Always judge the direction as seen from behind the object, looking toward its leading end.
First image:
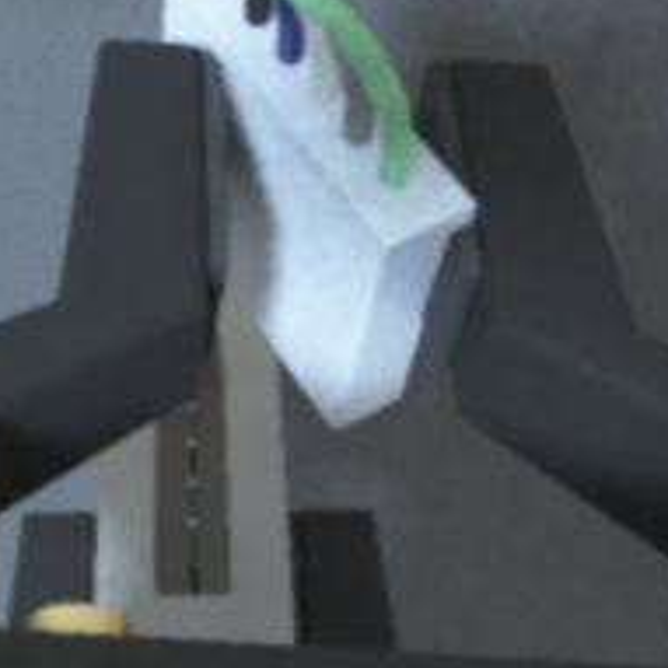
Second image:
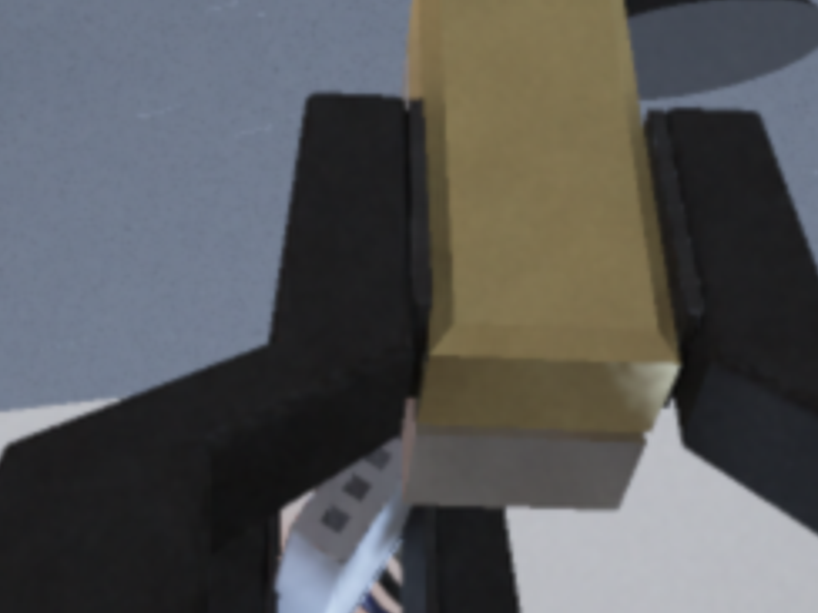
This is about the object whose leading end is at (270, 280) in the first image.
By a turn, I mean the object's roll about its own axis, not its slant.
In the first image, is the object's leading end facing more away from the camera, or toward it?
away
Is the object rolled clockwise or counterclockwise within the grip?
counterclockwise
